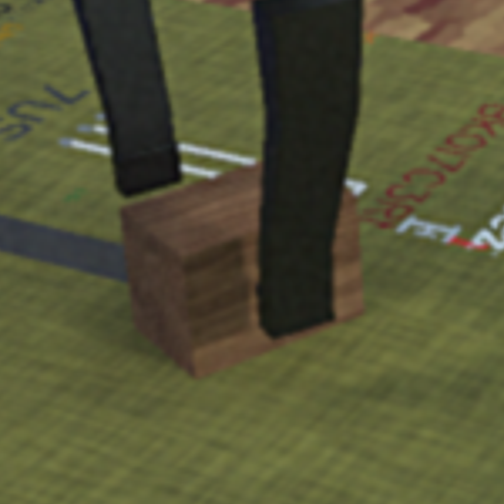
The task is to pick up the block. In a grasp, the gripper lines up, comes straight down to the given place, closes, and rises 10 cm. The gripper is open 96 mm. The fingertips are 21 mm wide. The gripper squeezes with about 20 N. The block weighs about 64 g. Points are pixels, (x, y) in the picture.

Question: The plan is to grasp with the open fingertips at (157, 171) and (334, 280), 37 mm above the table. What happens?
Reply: It's held firmly, and lifts cleanly.
